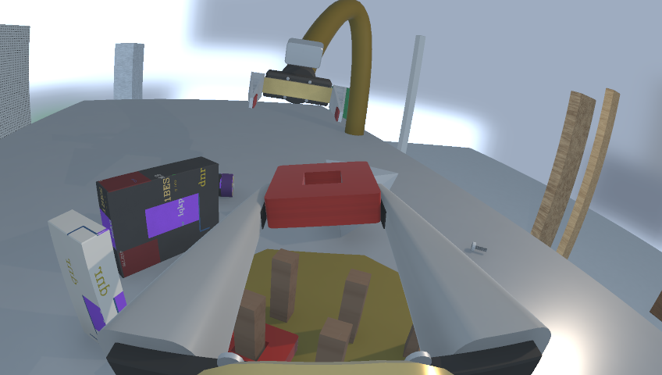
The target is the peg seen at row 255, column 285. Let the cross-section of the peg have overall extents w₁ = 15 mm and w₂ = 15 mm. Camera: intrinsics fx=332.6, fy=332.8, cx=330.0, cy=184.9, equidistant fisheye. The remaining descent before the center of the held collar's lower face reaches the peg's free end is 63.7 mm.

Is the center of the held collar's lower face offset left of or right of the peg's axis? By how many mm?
19.5 mm right
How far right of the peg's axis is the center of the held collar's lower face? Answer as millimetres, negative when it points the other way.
+19.5
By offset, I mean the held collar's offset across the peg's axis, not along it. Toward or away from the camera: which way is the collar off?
Toward the camera
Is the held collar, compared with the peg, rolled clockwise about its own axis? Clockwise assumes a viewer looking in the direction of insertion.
no
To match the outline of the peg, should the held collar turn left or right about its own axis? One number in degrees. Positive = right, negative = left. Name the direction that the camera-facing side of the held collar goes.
-18
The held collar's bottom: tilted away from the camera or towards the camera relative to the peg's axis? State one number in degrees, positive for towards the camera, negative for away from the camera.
+1
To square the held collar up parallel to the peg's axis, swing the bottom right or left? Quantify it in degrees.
10° left
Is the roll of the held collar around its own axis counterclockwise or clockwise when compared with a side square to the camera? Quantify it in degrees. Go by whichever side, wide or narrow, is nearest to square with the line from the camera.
1° clockwise
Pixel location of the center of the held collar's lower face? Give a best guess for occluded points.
(324, 203)
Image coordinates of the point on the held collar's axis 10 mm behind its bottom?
(322, 185)
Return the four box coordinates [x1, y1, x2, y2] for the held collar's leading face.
[267, 184, 381, 229]
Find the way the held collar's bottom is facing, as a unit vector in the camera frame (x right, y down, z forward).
[0.05, 0.94, 0.34]
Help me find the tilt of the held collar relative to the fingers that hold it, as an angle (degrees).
92
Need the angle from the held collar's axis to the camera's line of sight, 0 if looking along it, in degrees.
67
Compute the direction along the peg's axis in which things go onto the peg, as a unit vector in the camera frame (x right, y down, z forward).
[-0.13, 0.93, 0.35]
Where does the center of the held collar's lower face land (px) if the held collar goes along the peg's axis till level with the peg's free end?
(311, 298)
